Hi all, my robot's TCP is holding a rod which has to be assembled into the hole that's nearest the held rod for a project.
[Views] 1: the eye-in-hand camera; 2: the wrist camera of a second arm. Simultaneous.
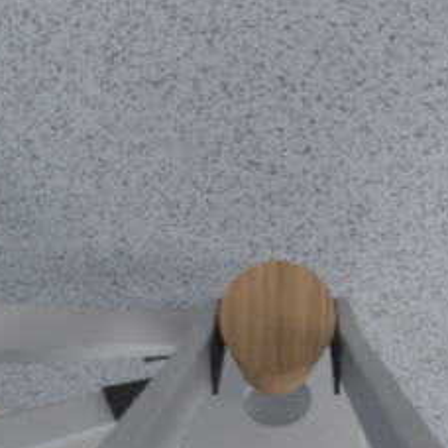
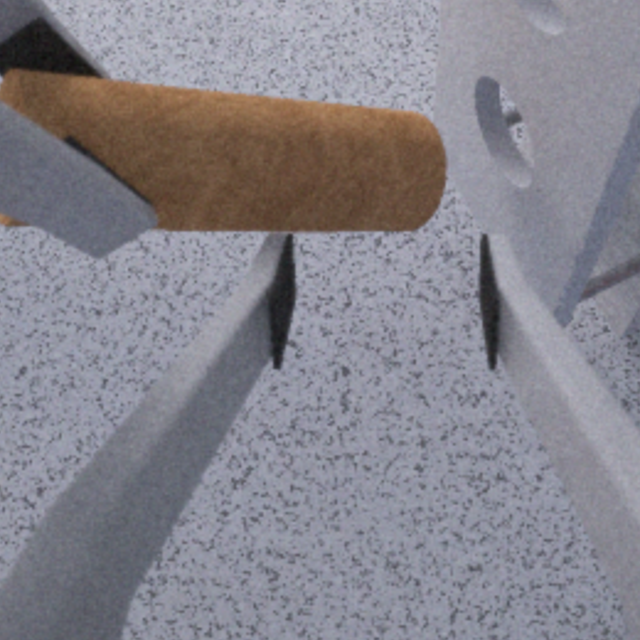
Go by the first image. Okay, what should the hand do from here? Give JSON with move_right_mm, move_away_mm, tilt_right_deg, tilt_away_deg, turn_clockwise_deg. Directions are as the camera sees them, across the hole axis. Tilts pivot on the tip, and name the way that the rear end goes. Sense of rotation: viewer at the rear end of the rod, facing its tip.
{"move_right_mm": 0.2, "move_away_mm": 0.3, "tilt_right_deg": -1, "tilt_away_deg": 33, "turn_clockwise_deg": 0}
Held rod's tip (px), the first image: (275, 359)
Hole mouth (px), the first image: (276, 398)
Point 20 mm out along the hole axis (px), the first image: (276, 370)
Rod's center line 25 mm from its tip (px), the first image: (275, 352)
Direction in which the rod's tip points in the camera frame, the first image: [-0.02, 0.39, 0.92]
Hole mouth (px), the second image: (503, 132)
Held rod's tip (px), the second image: (406, 171)
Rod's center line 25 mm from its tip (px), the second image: (323, 167)
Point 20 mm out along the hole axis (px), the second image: (434, 160)
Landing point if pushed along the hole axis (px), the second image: (503, 132)
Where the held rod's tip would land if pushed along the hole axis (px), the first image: (276, 398)

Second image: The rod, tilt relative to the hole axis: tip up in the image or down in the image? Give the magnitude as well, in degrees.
18° down

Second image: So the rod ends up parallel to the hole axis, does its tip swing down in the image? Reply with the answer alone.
No
